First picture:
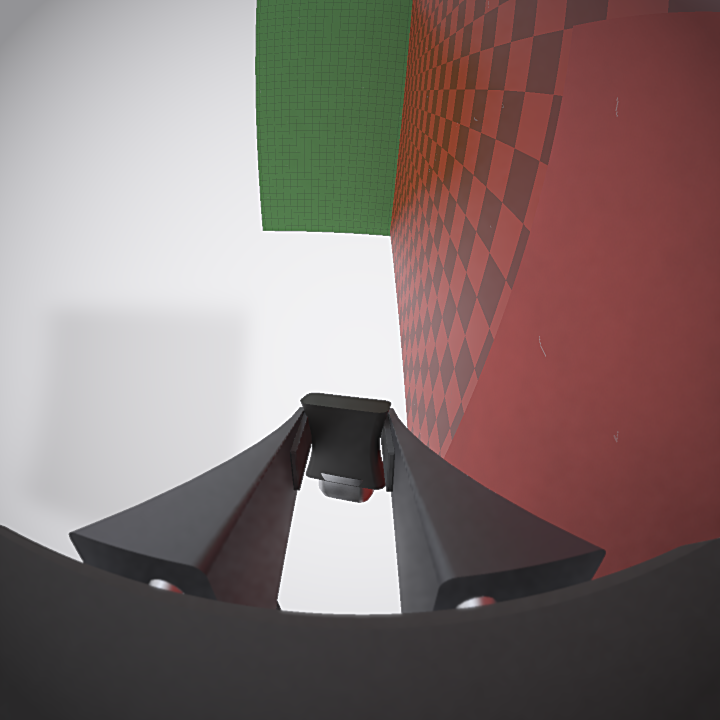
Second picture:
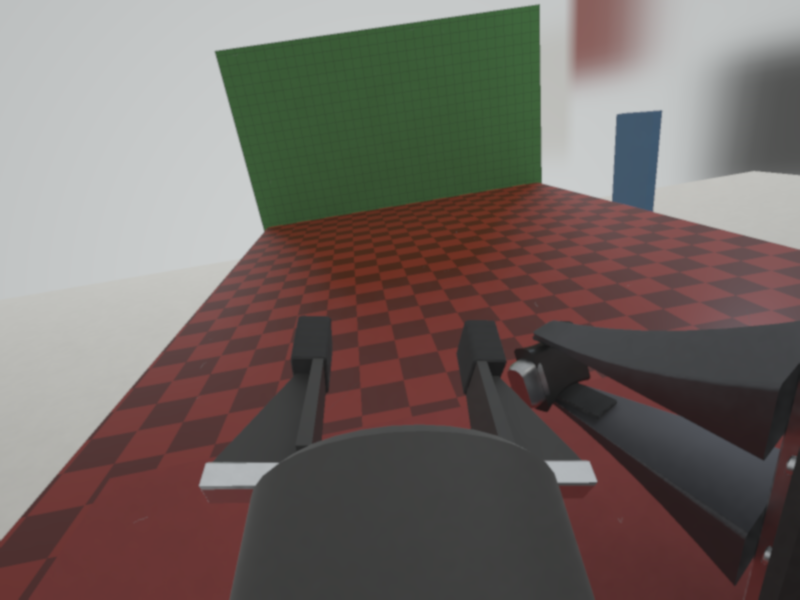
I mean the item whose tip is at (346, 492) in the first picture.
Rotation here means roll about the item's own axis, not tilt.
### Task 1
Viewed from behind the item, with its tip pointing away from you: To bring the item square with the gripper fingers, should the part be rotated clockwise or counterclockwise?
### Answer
Counterclockwise

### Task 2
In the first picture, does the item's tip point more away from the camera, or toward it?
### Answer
Away
